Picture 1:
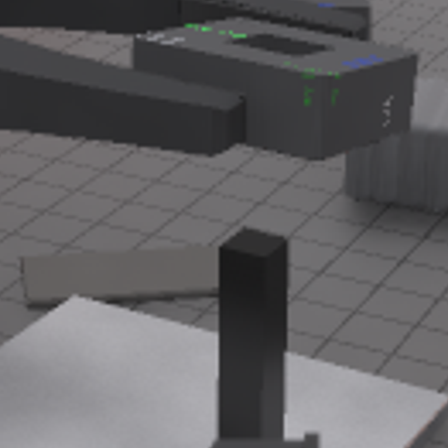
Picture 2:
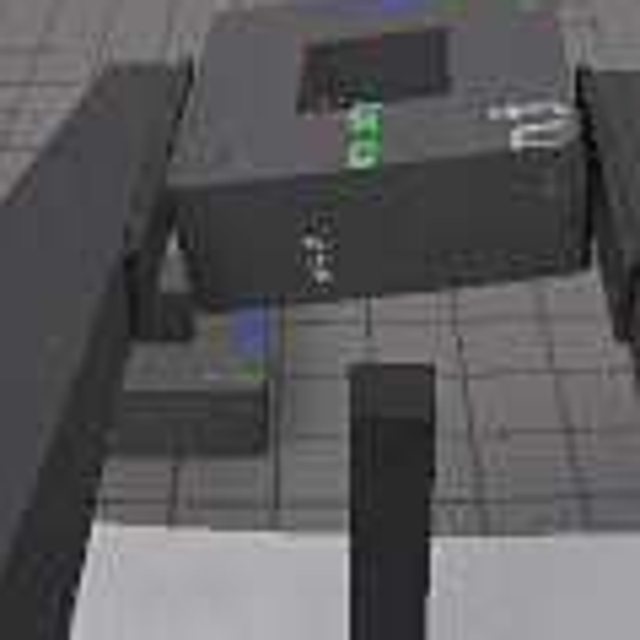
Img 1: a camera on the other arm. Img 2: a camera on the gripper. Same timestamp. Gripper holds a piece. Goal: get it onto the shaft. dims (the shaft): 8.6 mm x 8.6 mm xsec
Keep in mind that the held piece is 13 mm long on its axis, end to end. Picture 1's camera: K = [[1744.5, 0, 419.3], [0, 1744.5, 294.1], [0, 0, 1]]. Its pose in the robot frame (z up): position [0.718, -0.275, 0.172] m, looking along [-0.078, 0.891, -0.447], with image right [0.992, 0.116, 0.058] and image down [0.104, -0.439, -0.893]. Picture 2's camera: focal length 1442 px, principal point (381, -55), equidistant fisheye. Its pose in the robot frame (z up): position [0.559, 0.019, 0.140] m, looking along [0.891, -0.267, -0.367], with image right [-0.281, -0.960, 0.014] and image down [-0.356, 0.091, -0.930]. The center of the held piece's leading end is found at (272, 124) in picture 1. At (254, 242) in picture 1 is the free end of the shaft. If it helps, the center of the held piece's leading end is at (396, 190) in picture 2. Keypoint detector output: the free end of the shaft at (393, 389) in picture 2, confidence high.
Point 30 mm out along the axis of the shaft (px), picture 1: (257, 71)
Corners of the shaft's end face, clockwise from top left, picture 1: (219, 246), (244, 227), (289, 238), (265, 257)
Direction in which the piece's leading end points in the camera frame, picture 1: [-0.12, 0.95, 0.30]
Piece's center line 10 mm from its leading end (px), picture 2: (379, 97)
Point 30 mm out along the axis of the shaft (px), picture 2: (399, 126)
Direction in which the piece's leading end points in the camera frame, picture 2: [0.16, 0.92, 0.37]
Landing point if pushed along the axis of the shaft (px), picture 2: (392, 371)
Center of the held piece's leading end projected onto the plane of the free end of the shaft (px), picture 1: (270, 245)
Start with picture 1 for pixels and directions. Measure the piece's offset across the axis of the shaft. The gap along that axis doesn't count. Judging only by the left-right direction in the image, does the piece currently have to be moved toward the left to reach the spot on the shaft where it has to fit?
Yes
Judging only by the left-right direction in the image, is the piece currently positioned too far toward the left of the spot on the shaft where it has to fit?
No
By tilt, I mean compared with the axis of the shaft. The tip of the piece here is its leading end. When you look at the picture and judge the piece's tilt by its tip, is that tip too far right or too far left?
The tip is too far left.
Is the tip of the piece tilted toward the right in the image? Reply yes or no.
no
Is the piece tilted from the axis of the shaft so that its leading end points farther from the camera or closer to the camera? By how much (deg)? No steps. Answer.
Closer, 8.8°
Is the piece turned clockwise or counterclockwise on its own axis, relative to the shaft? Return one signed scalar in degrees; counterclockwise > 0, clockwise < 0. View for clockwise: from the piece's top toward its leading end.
-1.4
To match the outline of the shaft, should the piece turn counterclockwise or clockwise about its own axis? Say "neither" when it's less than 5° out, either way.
neither
